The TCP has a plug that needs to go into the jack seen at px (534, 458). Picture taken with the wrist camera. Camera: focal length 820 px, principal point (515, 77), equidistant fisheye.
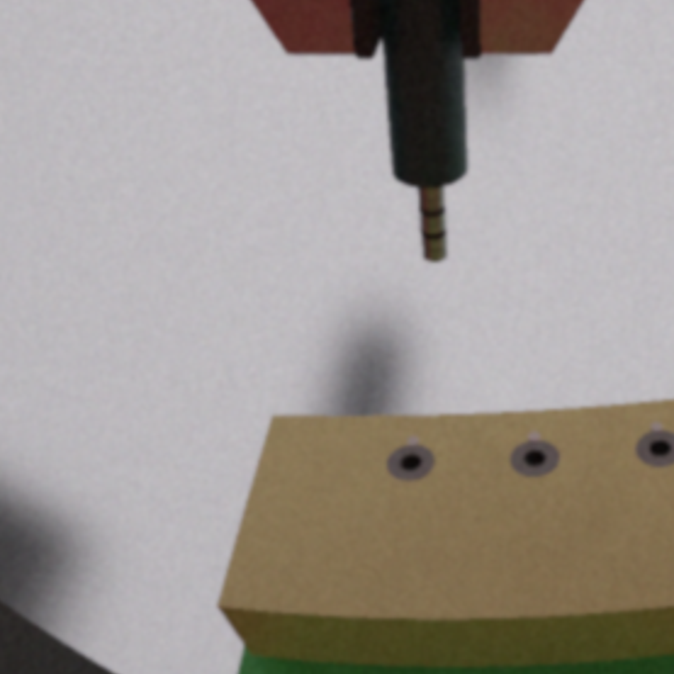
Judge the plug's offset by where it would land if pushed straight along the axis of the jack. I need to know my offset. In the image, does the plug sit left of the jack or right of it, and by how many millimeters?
Left of it, 10.5 mm
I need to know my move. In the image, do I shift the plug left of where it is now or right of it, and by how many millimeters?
Right of it, 10.5 mm
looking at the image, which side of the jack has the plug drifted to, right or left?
left
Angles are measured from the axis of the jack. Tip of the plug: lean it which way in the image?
Right
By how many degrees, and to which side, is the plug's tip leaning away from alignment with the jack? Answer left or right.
5 degrees, left
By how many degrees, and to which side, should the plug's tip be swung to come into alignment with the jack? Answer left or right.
5 degrees, right
